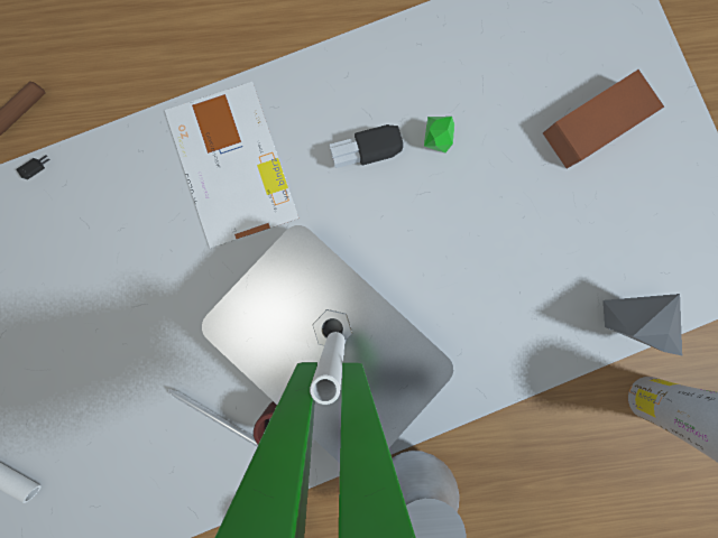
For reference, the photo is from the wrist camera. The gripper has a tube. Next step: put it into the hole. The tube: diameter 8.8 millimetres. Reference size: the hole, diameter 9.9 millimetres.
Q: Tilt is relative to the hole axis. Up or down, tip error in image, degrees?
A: Up 4°

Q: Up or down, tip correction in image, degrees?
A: Down 4°

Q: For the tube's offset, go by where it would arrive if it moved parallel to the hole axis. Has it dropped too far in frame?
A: Yes

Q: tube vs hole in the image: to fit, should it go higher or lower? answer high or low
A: high

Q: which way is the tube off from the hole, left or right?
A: right

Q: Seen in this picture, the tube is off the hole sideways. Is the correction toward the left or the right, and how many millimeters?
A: Toward the left, 1.8 mm
